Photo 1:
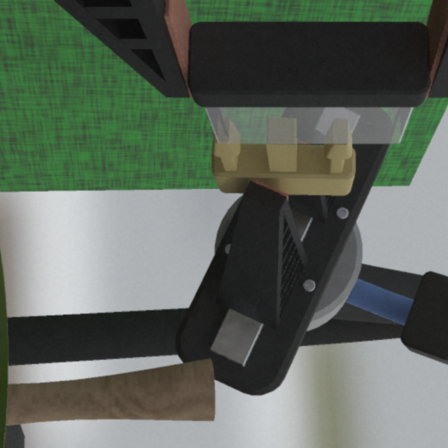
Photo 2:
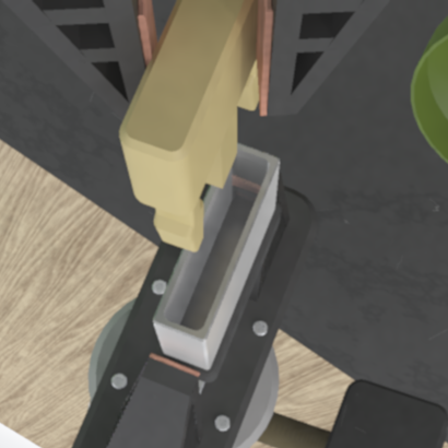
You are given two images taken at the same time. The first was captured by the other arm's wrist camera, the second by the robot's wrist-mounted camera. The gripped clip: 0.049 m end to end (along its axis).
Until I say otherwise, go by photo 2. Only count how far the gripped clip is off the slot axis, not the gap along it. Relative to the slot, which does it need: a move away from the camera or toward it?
toward
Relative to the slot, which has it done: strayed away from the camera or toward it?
away
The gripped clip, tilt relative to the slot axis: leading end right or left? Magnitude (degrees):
0 deg
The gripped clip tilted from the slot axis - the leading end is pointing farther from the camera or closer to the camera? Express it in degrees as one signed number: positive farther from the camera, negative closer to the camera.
-1
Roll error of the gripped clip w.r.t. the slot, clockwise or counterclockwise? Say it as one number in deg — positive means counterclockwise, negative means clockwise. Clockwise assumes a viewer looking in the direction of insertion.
1
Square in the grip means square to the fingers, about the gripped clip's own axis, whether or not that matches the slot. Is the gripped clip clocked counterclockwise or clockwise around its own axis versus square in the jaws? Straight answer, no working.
Clockwise
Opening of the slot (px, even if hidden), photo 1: (309, 120)
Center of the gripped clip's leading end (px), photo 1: (281, 130)
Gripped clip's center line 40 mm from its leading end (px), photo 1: (284, 172)
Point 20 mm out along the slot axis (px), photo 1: (309, 146)
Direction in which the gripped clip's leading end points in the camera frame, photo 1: [0.01, -0.19, -0.98]
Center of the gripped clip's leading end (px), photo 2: (211, 165)
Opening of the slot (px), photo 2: (217, 237)
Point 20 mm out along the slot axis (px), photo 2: (215, 201)
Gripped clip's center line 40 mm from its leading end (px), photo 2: (205, 55)
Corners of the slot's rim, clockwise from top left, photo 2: (233, 147), (271, 161), (201, 333), (161, 317)
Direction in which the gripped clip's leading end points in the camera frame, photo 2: [0.00, 0.28, 0.96]
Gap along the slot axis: 18 mm
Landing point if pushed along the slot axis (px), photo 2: (214, 201)
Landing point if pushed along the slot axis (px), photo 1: (278, 105)
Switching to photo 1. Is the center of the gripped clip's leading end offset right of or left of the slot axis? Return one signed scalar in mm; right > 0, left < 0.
-7
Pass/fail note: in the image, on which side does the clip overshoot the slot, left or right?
Left
